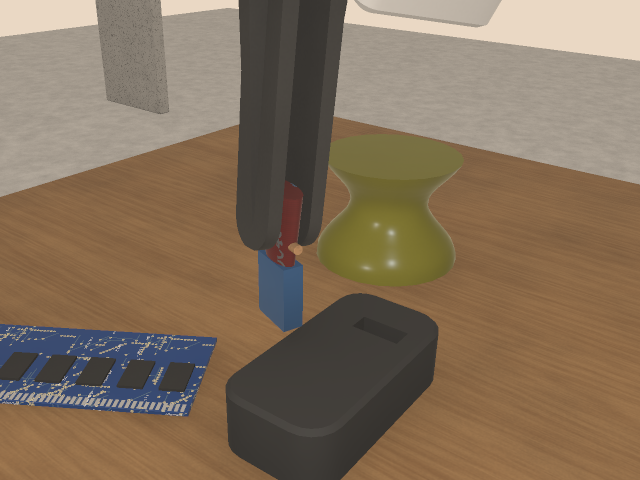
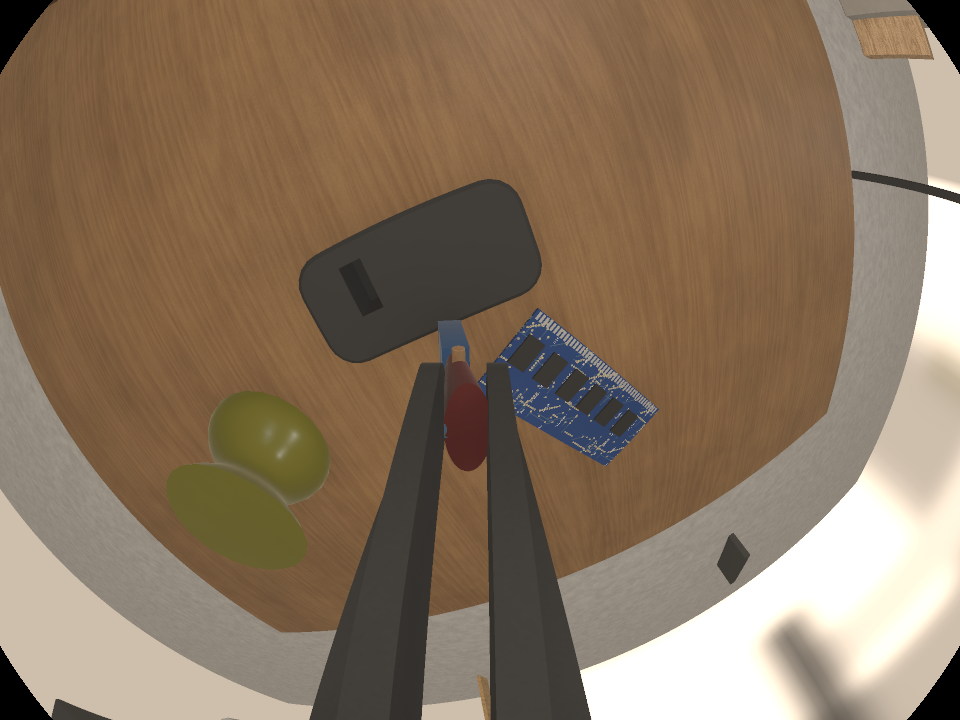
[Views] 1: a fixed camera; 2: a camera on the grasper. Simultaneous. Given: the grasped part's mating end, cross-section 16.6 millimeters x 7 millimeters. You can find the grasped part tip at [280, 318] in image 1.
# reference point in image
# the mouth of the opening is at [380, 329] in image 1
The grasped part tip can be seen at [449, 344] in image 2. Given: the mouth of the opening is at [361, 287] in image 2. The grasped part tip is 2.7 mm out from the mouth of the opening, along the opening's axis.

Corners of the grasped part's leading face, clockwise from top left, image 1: [260, 310], [277, 304], [301, 326], [283, 332]
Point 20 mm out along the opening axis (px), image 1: [383, 276]
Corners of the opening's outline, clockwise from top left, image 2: [338, 268], [359, 258], [383, 306], [362, 316]
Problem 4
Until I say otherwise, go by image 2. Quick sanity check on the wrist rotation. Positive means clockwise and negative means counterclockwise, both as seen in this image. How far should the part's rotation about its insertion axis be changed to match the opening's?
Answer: -21.3°
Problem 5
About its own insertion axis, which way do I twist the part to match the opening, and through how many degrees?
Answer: Counterclockwise, through 21.3 degrees.
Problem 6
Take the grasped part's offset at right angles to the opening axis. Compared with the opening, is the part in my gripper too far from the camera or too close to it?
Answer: It's too far from the camera.
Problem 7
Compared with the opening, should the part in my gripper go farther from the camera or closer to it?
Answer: It should go closer to the camera.
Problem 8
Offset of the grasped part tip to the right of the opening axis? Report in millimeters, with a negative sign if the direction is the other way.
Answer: 30.1
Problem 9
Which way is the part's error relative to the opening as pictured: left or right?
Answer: Right
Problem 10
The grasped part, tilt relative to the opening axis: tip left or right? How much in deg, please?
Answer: 0.0°
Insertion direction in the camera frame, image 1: [-0.02, 0.90, 0.44]
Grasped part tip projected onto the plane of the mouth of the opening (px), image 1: [280, 325]
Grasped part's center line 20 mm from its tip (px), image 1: [280, 264]
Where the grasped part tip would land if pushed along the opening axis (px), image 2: [449, 341]
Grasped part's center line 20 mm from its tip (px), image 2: [455, 372]
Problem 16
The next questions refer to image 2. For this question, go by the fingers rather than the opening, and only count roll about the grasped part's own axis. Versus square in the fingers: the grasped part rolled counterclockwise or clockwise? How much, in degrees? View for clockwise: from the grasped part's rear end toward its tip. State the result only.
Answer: Clockwise, 0.2°
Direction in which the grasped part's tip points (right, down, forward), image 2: [-0.16, -0.42, 0.90]
